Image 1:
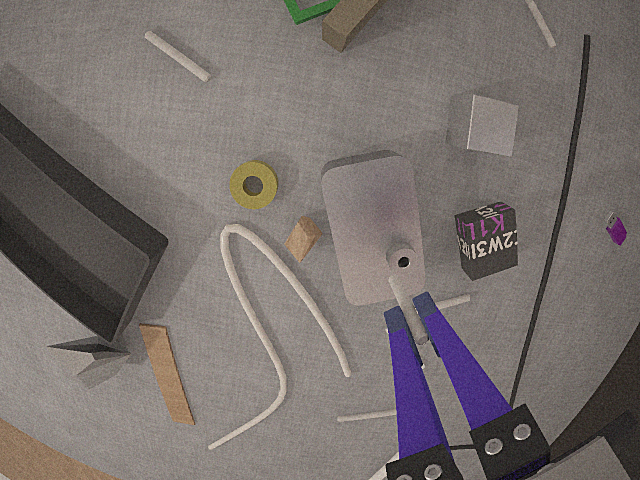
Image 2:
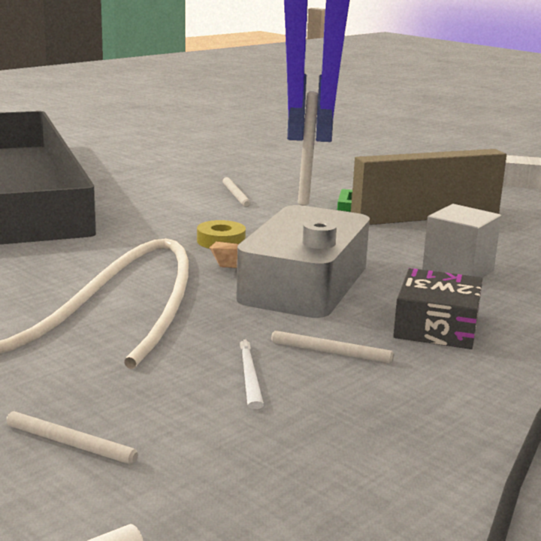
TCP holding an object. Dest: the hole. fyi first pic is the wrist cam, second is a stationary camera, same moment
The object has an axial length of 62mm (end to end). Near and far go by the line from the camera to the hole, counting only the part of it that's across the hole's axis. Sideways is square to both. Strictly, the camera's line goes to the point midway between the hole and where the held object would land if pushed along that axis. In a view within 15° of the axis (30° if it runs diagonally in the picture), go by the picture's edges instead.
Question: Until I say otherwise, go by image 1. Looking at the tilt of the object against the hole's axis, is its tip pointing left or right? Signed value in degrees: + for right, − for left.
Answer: -2

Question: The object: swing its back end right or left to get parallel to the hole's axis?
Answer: Left

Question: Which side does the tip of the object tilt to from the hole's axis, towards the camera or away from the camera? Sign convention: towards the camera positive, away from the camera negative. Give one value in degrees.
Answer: -3

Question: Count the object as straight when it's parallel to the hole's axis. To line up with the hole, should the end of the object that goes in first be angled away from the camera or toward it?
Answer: toward
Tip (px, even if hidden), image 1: (393,278)
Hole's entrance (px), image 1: (404,262)
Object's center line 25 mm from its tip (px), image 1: (403,299)
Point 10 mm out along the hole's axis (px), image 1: (407,269)
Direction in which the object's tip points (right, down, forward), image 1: [-0.01, -0.31, 0.95]
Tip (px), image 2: (303,204)
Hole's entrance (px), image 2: (320,225)
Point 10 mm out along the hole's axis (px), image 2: (321,207)
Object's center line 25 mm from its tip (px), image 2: (307,160)
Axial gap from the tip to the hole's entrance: 11.2 mm
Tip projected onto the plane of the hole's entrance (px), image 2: (302,224)
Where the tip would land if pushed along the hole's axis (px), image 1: (389,270)
